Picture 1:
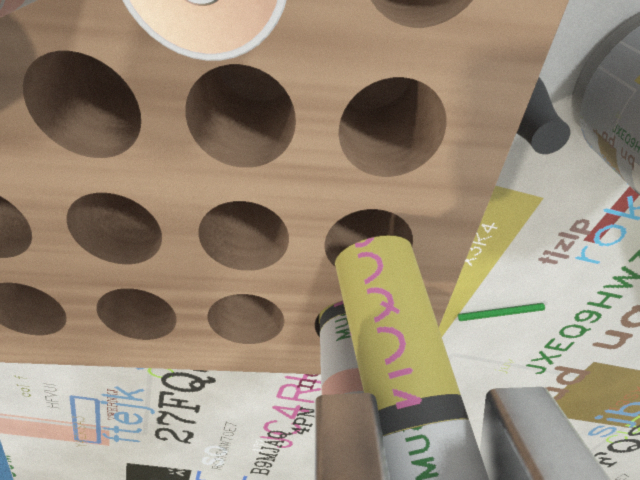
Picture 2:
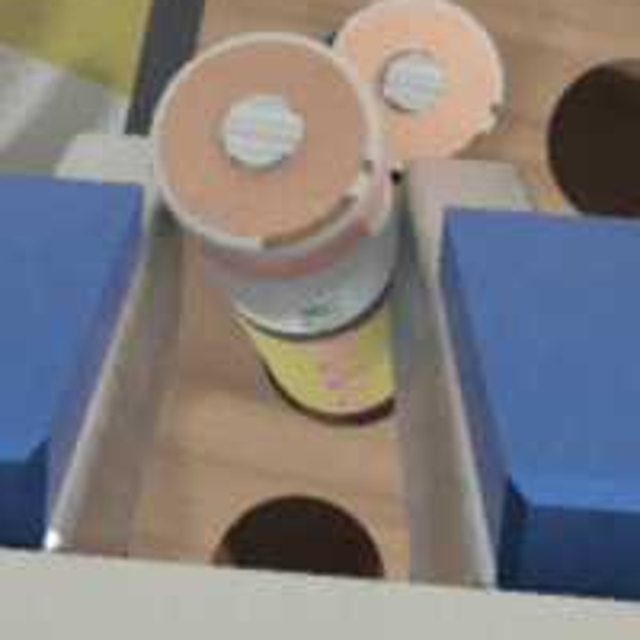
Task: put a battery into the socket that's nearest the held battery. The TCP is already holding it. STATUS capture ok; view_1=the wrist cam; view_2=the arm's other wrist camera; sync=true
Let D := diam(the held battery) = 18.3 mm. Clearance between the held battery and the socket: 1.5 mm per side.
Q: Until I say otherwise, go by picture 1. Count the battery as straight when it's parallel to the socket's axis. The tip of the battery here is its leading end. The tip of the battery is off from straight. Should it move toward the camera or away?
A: away
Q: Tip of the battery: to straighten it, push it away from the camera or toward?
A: Away
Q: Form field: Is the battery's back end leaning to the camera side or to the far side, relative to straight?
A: The back end leans 21° to the far side.
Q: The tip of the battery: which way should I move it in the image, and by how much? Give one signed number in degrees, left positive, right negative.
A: -5°
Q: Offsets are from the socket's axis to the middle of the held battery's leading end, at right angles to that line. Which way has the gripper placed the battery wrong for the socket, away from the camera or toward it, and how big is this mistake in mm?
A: Away from the camera, 0.7 mm.
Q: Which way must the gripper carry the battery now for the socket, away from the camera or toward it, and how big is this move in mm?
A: Toward the camera, 0.7 mm.
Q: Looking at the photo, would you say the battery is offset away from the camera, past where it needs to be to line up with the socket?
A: Yes
